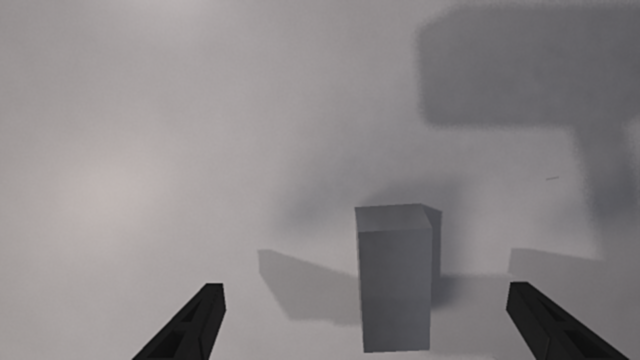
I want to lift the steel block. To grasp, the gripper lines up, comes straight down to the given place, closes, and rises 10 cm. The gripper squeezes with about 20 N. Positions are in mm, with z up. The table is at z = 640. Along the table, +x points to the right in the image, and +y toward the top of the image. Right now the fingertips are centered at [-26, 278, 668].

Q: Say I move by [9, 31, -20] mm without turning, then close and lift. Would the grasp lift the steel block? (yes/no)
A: no

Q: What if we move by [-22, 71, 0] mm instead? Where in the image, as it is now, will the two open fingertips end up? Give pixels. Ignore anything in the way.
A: [113, 55] and [464, 48]
